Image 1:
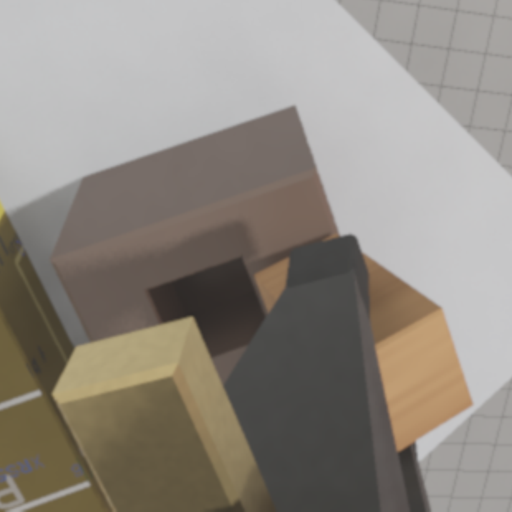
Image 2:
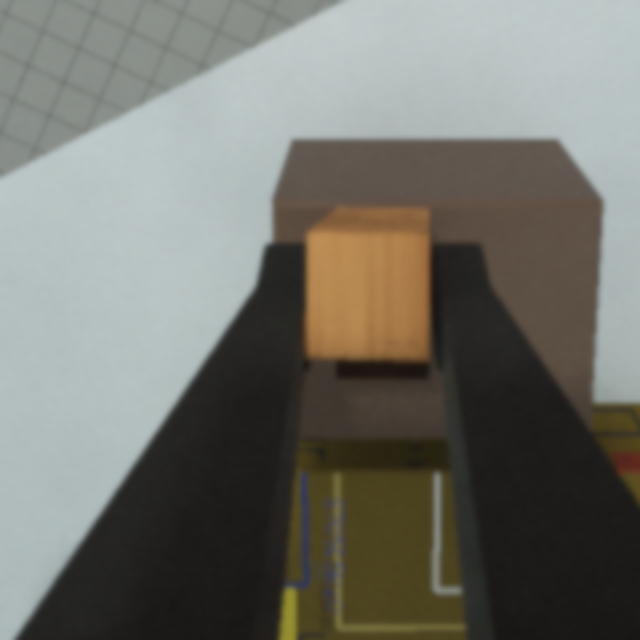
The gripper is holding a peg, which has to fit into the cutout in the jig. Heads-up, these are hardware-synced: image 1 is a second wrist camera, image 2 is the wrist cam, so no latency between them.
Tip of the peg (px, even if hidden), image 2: (383,254)
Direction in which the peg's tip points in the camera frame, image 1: [-0.40, -0.14, 0.90]
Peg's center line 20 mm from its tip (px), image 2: (377,270)
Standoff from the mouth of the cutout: 4 mm
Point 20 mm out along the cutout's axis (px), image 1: (211,373)
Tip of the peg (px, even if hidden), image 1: (309,292)
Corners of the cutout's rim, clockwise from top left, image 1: (147,290), (242,257), (273,337), (182,369)
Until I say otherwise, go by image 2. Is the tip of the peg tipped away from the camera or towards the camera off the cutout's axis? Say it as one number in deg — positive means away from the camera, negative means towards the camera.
17
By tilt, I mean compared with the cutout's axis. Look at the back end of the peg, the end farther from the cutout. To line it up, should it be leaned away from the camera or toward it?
Away
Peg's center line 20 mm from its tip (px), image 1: (349,330)
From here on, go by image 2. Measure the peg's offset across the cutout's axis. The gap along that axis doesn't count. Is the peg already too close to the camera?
Yes
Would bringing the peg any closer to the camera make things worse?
Yes
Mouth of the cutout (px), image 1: (211,314)
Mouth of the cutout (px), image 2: (382,336)
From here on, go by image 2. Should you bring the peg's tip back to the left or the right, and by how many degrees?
The left, 3°
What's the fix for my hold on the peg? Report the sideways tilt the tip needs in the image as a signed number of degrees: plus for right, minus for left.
-3°
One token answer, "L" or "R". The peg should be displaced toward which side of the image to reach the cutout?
L
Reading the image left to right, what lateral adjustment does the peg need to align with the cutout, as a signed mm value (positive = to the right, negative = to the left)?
-1 mm
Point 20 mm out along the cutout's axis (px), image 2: (383,393)
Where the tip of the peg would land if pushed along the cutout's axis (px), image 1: (307,281)
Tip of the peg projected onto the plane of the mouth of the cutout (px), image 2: (383,245)
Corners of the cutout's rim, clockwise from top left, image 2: (334,292), (430,292), (428,379), (335,379)
